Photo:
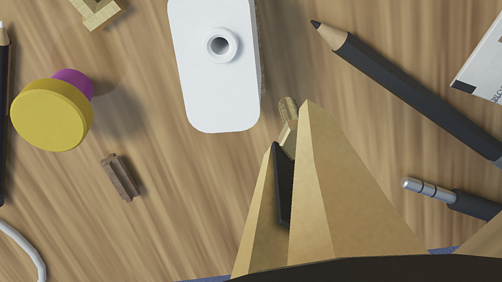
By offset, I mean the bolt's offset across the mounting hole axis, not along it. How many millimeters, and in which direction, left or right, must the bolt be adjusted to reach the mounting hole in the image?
23.8 mm, left

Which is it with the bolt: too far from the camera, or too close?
Too far from the camera, 8.7 mm.

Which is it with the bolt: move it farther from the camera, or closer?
Move it closer to the camera, 8.7 mm.

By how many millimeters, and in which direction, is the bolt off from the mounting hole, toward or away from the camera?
8.7 mm away from the camera

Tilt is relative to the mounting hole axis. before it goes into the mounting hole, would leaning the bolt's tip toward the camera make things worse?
no

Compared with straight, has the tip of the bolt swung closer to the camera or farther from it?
farther

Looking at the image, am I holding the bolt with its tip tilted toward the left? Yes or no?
Yes
